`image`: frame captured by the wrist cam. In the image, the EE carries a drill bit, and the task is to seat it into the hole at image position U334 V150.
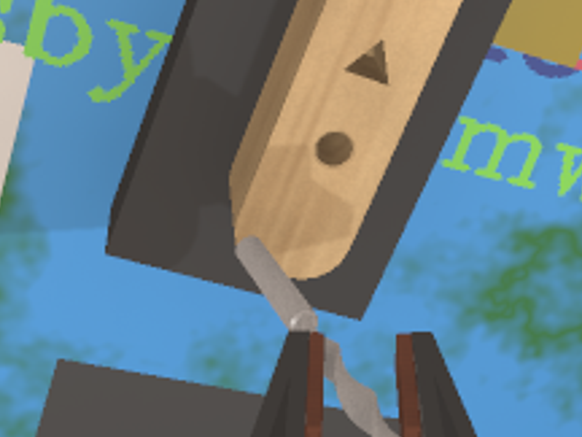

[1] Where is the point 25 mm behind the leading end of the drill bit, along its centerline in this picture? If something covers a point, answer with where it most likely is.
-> (296, 313)
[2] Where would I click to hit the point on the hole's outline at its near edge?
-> (331, 133)
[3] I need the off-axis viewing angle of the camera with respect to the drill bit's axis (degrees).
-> 35
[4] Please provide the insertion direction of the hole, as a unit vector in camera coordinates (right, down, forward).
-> [-0.17, -0.39, 0.90]
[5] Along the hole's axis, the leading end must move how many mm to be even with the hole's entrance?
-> 0.7 mm
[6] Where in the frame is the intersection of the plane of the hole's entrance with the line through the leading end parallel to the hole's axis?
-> (247, 245)
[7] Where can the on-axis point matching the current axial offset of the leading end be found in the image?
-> (335, 151)
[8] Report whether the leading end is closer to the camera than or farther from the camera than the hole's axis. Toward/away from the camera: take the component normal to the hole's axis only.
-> Farther
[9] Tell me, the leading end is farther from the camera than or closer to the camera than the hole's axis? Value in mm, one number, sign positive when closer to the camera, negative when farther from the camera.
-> -16.2
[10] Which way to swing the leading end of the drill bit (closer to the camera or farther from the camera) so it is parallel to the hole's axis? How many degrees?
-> 3° farther
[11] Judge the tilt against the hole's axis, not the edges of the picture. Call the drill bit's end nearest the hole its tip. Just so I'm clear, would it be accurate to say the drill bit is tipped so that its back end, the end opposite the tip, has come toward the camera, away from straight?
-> No
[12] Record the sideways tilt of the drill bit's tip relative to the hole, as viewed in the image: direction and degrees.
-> Left, 16°
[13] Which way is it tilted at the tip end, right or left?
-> left
